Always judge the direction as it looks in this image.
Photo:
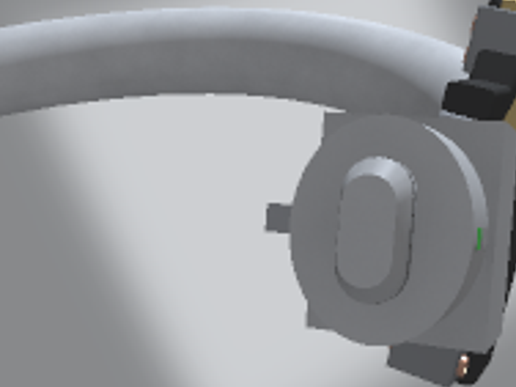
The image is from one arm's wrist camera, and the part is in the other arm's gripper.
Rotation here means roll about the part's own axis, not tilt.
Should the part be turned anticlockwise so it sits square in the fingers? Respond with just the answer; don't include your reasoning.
no
